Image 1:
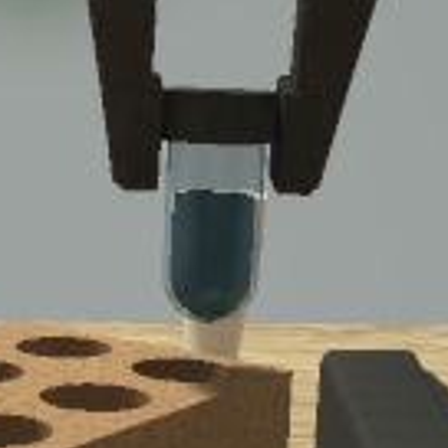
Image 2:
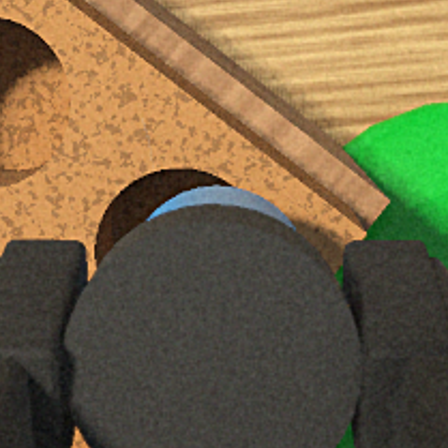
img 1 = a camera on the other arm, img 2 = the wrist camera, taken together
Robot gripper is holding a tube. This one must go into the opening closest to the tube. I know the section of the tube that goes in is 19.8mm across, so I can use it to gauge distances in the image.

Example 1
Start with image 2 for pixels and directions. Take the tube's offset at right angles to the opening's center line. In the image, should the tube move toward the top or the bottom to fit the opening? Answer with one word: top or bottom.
bottom
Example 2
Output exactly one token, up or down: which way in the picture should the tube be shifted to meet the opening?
down
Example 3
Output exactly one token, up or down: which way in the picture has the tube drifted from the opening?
up
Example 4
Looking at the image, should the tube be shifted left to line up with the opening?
Yes
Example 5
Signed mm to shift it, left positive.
5.0 mm
